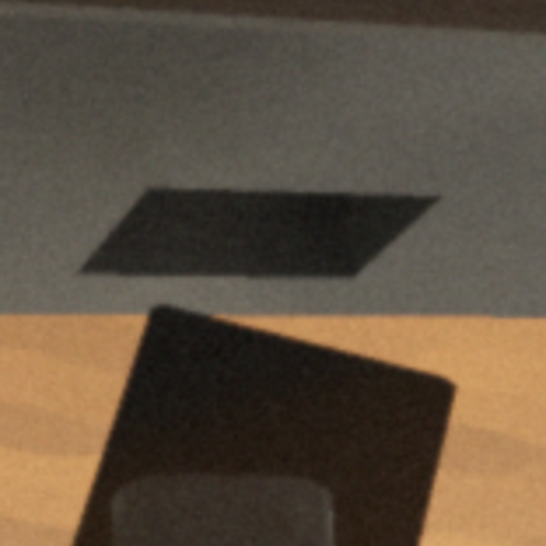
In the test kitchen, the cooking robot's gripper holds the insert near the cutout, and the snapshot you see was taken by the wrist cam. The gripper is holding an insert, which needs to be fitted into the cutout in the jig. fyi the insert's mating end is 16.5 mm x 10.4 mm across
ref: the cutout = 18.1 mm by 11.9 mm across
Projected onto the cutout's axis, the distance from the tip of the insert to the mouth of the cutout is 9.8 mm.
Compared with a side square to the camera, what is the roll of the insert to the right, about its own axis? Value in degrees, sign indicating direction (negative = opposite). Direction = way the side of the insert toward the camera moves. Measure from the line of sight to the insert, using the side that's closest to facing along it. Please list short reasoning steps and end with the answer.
Across its tip, its midline runs from [166, 346] to [435, 416]
Square to the camera, that would run from [167, 341] to [433, 420]
So it's rolled about 4° to the left
So: -4
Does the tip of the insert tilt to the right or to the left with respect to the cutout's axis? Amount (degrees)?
Right, 23 degrees
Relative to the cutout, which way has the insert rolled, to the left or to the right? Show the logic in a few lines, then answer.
Across its tip, its midline runs from [166, 346] to [435, 416]
Matched to the cutout, that would run from [176, 323] to [420, 437]
So it's rolled about 21° to the left
So: Left
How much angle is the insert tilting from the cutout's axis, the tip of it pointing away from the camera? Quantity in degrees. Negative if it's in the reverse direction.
13
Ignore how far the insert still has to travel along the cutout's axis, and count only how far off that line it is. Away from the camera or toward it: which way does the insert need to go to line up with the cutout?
away
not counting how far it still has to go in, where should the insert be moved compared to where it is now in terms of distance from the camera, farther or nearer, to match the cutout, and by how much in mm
farther, 2.6 mm
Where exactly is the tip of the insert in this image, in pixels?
[299, 381]
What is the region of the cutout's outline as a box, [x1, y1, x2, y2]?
[74, 187, 443, 278]
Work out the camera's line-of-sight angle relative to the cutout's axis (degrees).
68 degrees
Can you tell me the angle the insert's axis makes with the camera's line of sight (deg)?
61 degrees
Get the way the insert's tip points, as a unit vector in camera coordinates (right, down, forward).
[0.28, -0.76, 0.59]
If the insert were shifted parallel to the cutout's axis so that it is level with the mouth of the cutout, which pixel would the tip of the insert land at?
[270, 215]
